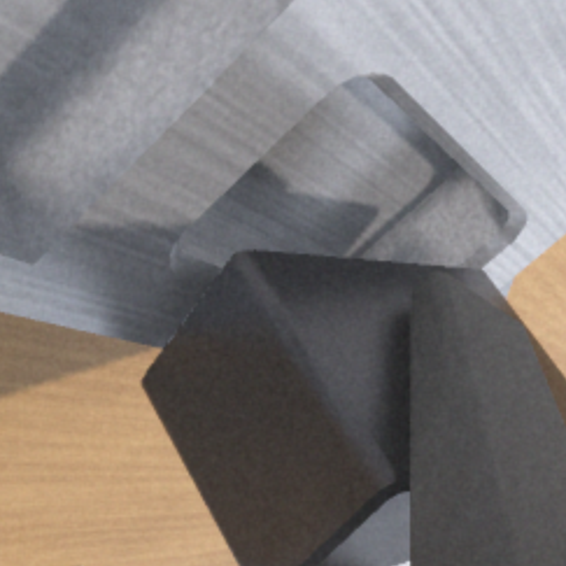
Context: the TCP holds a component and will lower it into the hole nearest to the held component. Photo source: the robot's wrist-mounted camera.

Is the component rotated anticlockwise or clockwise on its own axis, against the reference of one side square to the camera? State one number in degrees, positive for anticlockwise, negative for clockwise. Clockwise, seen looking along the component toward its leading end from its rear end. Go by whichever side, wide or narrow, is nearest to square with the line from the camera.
+33

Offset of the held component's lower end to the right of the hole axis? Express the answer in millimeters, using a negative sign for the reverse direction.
-11

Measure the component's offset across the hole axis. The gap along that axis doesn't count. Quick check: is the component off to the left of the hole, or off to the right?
It's off to the left.

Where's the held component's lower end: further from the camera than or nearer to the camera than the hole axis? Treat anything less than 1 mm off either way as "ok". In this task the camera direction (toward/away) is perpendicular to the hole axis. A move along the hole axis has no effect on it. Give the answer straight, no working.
Further

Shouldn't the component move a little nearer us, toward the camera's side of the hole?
Yes

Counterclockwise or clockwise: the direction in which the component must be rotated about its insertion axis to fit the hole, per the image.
clockwise

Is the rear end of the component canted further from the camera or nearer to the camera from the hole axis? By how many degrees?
0 deg

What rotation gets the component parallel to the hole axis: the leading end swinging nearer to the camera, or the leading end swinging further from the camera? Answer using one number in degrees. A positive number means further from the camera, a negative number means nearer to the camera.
0
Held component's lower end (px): [329, 317]
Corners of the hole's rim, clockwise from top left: [172, 259], [362, 76], [523, 227], [389, 340]
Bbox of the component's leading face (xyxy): [141, 248, 478, 377]
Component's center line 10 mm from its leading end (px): [367, 376]
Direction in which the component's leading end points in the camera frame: [-0.52, -0.77, 0.36]
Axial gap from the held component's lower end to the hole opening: 2 mm
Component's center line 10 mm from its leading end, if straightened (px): [367, 376]
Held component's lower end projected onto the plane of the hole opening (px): [321, 305]
